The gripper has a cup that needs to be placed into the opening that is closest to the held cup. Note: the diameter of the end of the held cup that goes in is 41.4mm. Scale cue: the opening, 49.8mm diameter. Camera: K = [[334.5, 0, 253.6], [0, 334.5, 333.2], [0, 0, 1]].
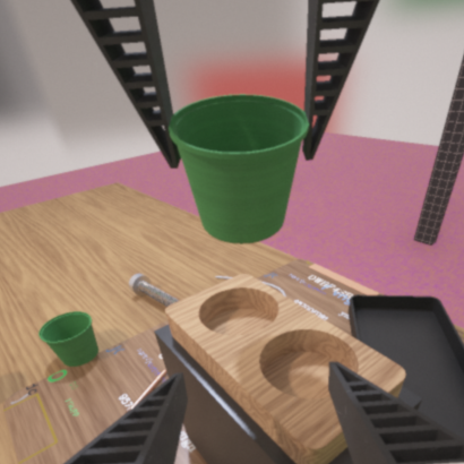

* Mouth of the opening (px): (238, 309)
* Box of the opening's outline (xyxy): [198, 287, 278, 335]
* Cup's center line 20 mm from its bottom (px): (241, 178)
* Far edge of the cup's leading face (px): (240, 194)
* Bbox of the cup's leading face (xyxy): [201, 194, 284, 244]
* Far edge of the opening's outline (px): (237, 287)
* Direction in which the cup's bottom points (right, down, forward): [0.01, 0.60, 0.80]
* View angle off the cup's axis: 56°
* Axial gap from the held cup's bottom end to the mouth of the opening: 58.2 mm
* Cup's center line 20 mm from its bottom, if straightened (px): (239, 174)
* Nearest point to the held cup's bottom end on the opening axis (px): (229, 216)
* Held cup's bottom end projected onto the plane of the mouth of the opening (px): (249, 311)

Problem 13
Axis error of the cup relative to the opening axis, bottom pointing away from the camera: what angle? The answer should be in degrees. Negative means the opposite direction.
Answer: 13

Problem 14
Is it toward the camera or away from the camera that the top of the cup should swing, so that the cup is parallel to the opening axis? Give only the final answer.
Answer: Away

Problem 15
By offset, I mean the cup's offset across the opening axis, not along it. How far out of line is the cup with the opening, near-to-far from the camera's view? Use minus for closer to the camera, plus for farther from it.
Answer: -3.5 mm

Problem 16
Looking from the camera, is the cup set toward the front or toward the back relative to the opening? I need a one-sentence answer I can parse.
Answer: It is set toward the front.

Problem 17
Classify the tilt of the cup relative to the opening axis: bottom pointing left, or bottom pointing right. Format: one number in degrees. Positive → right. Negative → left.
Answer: -1
